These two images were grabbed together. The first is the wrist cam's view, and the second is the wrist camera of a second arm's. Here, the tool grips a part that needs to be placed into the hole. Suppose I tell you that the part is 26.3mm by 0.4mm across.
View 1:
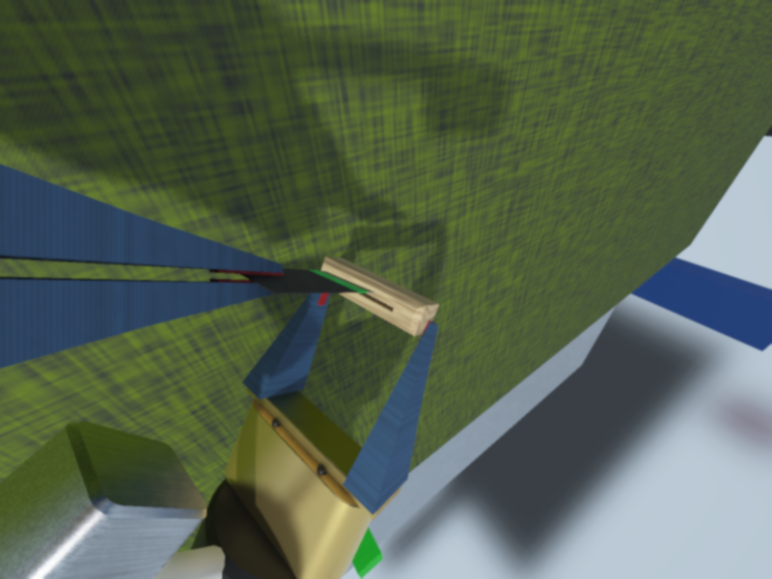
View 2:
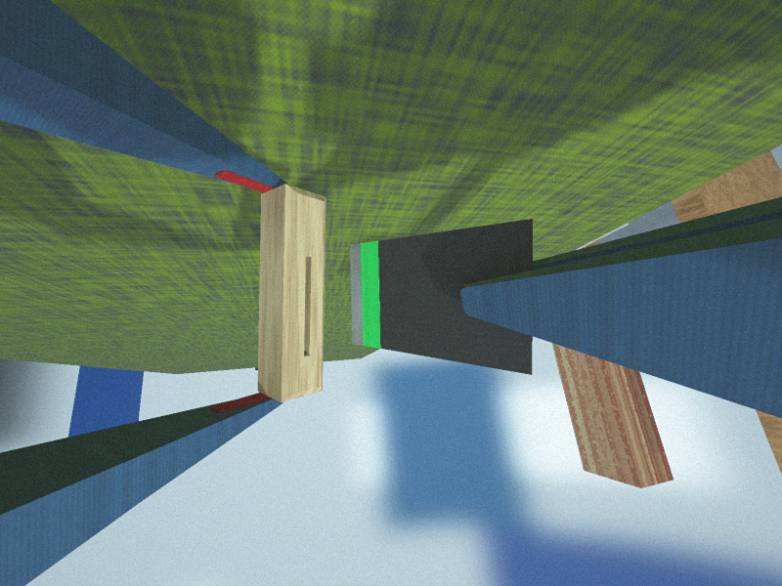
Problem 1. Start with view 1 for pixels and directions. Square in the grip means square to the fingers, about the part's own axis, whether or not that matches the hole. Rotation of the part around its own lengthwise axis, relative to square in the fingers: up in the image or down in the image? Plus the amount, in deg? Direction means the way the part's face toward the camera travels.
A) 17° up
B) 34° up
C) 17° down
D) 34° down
C
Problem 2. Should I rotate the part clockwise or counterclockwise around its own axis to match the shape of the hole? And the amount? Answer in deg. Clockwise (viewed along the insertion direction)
4° clockwise
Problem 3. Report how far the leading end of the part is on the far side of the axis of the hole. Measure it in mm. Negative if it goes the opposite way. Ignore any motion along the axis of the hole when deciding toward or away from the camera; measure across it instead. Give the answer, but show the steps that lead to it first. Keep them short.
View 1: tip at [348, 281], hole at [367, 296]
View 2: tip at [351, 294], hole at [308, 305]
Let g be the gap along the axis, d the offset away from view 1's camera, and s the offset downward in view 1
s ≈ -6.3 mm
In view 1 it looks 7.4 mm out along the axis: 0.58 g + 0.81 d + 0.03 s = 7.4
In view 2 it looks 11.0 mm out along the axis: 0.57 g - 0.37 d - 0.73 s = 11.0
Solving: g = 11.8 mm, d = 0.9 mm
Final answer: 0.9
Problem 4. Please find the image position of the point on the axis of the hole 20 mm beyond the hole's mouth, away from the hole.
[336, 297]
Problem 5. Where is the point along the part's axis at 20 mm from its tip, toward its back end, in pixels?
[311, 279]
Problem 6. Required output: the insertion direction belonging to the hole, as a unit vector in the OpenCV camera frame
[0.55, -0.01, 0.84]
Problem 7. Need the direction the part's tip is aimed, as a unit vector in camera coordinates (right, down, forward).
[0.55, -0.01, 0.84]
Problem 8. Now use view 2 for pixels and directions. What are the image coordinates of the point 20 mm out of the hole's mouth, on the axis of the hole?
[358, 309]
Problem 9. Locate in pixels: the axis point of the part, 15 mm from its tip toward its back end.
[395, 295]
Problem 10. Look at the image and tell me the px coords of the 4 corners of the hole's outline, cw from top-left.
[306, 256], [311, 256], [310, 355], [304, 355]
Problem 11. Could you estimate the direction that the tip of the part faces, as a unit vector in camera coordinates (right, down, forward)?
[-0.76, -0.02, 0.65]
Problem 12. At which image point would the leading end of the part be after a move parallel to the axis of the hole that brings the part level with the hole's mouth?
[324, 294]
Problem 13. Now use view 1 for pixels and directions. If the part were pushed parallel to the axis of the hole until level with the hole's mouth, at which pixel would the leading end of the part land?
[365, 281]
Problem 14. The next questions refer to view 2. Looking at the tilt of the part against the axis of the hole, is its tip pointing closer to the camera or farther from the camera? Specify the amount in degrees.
0°
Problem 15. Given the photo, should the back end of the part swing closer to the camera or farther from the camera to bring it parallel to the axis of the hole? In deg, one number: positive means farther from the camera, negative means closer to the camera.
0
